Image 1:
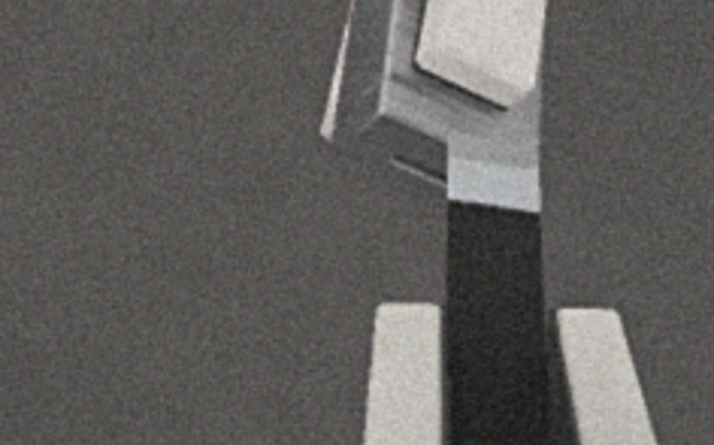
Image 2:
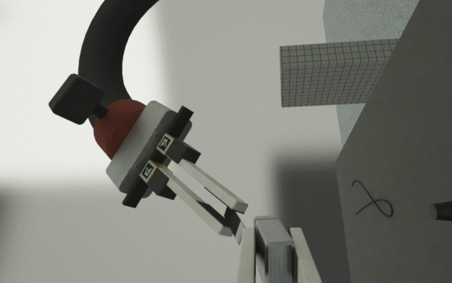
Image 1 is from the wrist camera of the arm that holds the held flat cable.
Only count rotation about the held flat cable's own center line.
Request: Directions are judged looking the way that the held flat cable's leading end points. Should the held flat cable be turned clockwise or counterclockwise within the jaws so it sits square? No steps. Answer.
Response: counterclockwise
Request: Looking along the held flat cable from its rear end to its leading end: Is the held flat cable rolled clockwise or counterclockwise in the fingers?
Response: clockwise
